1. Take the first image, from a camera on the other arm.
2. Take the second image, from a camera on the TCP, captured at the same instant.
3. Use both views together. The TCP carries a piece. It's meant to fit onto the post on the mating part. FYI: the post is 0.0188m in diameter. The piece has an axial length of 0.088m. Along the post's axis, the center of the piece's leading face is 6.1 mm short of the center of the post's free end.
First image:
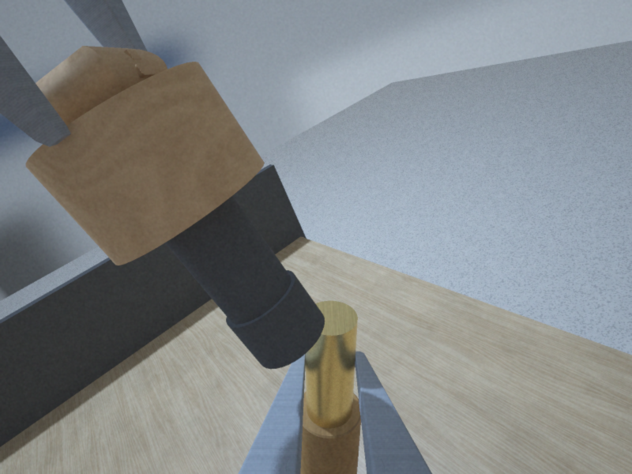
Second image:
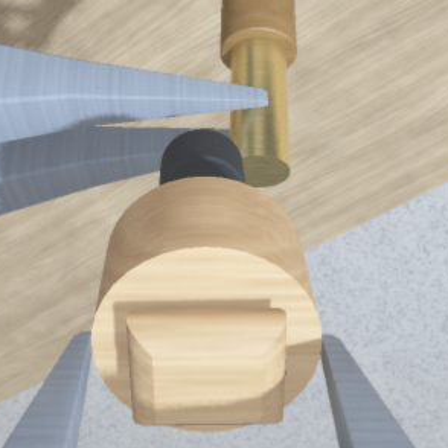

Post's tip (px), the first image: [330, 317]
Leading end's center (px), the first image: [291, 337]
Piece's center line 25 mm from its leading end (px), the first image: [244, 276]
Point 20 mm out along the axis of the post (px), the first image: [331, 268]
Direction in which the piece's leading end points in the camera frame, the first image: [0.51, 0.78, 0.35]
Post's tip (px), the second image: [259, 171]
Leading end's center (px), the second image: [201, 166]
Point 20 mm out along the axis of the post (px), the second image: [259, 231]
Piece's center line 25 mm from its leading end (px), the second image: [202, 210]
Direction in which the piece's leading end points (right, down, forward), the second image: [0.01, -0.38, 0.92]
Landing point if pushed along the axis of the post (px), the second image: [202, 148]
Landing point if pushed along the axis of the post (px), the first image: [292, 352]
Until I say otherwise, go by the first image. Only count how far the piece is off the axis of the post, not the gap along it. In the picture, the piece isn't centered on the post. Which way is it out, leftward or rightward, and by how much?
Leftward, 12.9 mm
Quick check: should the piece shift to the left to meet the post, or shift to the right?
It should shift to the right.
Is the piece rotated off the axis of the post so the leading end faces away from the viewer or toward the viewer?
Toward
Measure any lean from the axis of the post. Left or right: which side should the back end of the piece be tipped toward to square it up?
Right
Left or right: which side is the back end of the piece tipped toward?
Left
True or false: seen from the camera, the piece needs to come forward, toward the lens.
False
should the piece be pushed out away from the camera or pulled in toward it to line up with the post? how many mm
pushed out away from the camera, 16.8 mm
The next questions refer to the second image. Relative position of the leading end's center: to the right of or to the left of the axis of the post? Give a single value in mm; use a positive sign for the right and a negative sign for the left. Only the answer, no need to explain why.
-17.1
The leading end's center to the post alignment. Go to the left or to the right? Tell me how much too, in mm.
17.1 mm right
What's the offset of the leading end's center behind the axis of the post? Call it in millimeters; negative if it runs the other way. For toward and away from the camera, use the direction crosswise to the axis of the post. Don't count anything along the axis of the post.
-12.4
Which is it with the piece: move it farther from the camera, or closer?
Move it farther from the camera, 12.4 mm.
